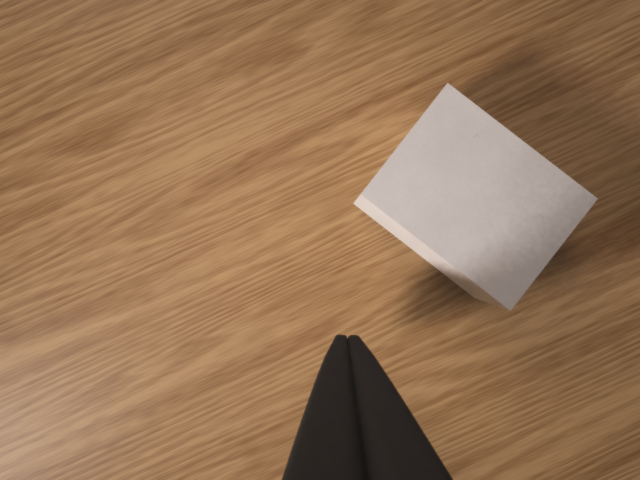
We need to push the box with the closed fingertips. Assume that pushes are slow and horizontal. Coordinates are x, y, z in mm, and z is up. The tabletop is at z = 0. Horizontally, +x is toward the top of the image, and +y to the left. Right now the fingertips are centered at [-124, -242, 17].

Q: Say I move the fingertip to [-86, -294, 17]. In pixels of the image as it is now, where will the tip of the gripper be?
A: [496, 243]

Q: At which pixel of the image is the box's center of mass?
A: [462, 201]

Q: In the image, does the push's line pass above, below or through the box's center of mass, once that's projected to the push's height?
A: Below it

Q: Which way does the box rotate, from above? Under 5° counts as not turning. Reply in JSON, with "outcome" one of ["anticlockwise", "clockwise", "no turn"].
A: {"outcome": "anticlockwise"}

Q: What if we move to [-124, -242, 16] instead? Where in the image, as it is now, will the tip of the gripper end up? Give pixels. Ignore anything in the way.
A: [345, 353]

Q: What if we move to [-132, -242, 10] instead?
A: [344, 370]

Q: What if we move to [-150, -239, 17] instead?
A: [336, 428]
